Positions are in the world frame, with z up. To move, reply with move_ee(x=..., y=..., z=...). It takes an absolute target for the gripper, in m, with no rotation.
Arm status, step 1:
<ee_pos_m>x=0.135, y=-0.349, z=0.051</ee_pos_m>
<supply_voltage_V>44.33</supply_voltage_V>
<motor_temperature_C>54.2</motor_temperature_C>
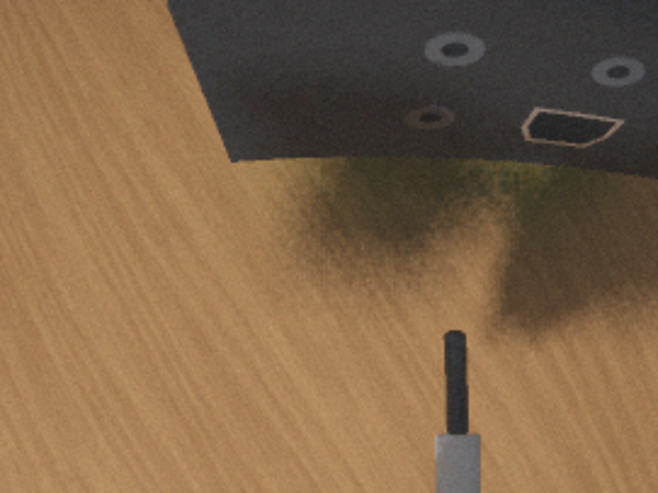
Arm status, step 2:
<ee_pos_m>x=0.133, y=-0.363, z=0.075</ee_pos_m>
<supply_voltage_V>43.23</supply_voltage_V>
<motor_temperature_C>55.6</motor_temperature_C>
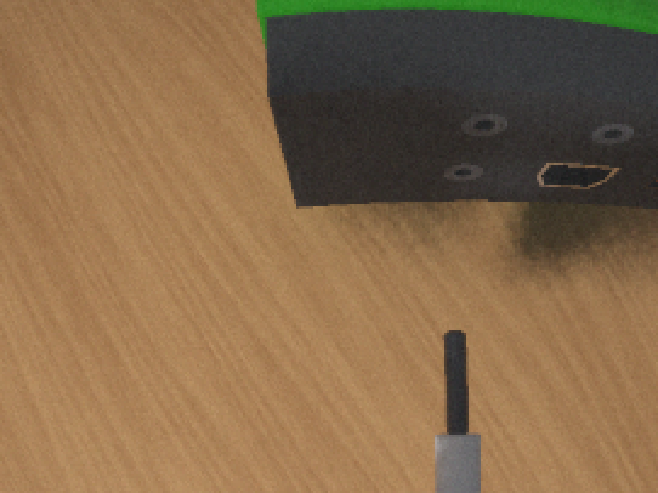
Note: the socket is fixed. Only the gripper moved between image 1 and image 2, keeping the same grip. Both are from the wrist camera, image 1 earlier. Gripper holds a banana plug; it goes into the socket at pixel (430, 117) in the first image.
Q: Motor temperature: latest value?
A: 55.6 C
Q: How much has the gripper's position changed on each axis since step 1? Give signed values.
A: x=-0.002, y=-0.014, z=0.024
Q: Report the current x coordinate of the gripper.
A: 0.133 m
